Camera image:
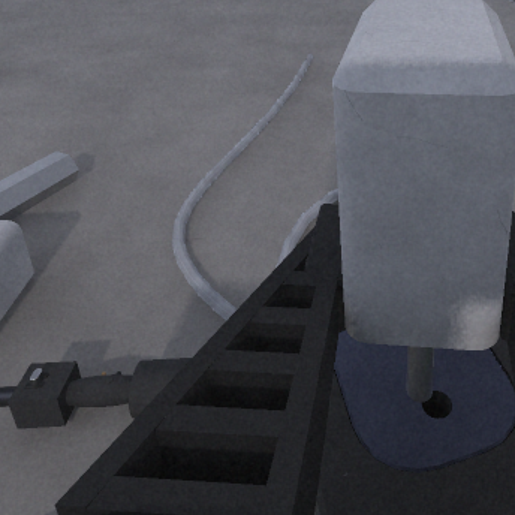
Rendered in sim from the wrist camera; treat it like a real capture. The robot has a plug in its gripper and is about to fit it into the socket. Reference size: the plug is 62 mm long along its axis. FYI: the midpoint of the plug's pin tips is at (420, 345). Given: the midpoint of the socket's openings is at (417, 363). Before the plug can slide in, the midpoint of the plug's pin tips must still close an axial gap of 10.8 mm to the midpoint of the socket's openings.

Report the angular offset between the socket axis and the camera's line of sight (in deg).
41

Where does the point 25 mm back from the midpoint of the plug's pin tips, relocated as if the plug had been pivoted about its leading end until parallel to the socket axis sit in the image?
(427, 235)

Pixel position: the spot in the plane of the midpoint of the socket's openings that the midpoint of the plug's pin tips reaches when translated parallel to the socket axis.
(418, 387)

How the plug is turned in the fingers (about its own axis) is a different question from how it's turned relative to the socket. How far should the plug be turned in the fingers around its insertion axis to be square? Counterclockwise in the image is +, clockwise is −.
2°

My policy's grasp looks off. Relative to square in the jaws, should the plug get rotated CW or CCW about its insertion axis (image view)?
CCW

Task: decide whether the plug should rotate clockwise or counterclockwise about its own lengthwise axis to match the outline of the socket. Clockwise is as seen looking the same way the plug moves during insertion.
Counterclockwise

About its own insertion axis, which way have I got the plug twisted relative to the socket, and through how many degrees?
Clockwise, through 25 degrees.

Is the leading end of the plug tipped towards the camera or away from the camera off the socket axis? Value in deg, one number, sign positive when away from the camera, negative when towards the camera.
1

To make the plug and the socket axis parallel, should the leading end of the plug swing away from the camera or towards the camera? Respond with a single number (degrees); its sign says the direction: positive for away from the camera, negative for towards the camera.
-1

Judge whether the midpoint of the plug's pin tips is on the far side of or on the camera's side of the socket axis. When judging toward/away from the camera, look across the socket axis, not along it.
Camera's side

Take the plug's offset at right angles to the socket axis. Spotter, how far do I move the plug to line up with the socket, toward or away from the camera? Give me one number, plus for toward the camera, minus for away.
-5 mm

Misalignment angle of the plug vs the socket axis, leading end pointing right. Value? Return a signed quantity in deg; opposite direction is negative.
2

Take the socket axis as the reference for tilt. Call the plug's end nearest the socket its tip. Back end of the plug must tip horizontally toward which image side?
Right
